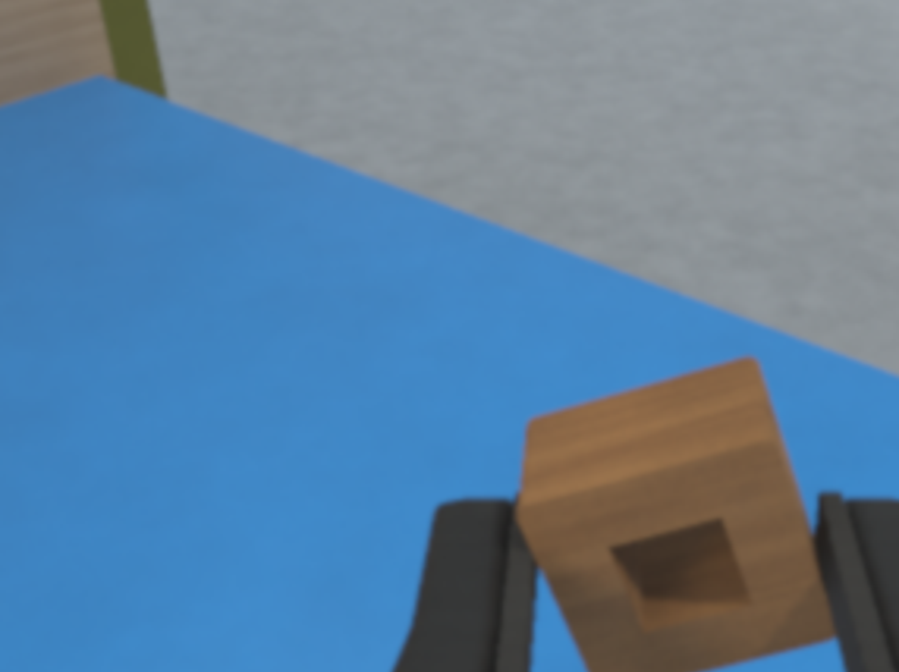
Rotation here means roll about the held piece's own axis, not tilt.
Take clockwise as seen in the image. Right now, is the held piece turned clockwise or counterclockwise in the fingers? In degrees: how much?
counterclockwise, 18.6 degrees

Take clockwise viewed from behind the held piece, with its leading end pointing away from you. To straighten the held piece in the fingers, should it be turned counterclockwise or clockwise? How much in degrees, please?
clockwise, 18.6 degrees

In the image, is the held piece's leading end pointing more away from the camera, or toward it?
away
